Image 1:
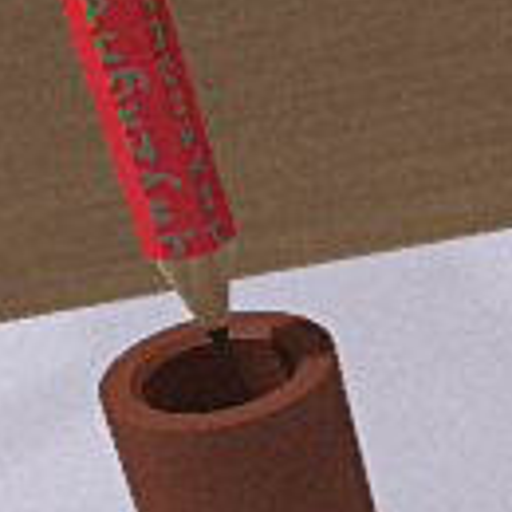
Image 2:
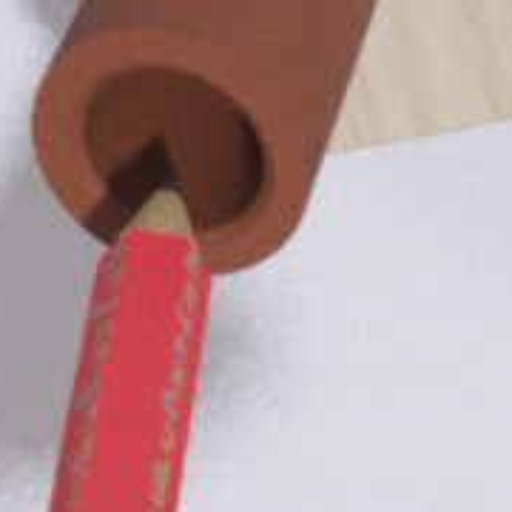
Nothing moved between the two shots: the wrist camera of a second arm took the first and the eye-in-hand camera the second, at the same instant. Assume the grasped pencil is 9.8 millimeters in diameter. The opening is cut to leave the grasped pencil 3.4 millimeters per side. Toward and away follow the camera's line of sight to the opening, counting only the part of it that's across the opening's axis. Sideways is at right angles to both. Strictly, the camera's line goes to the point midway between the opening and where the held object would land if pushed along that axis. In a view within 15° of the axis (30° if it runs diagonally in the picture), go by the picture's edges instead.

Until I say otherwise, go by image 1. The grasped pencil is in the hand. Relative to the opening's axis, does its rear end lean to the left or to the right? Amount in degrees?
2° left
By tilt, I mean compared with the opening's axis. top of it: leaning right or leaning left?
left
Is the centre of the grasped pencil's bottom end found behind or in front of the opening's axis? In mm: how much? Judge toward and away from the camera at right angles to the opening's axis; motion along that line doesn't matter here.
1 mm behind
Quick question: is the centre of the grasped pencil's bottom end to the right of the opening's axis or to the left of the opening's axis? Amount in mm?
1 mm right
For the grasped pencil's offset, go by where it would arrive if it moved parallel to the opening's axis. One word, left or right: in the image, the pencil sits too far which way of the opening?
right
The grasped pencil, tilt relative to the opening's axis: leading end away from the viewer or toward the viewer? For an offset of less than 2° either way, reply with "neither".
Toward
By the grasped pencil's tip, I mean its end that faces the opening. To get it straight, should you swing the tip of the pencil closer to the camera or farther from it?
farther
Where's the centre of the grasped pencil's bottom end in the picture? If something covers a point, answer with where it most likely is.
[223, 349]
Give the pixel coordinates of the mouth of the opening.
[217, 368]
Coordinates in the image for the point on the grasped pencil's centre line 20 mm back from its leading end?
[166, 169]
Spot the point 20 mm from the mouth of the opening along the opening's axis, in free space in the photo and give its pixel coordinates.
[167, 196]
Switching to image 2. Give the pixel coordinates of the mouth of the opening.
[171, 159]
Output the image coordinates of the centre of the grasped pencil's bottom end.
[171, 183]
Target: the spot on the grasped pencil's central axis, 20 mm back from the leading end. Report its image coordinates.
[144, 335]
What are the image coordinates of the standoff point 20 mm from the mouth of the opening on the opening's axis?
[112, 296]
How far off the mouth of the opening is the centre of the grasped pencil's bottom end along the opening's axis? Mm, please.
1 mm
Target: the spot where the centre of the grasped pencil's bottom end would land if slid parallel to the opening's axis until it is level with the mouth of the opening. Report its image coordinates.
[174, 174]
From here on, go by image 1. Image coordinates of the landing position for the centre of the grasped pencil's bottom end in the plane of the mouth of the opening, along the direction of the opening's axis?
[226, 361]
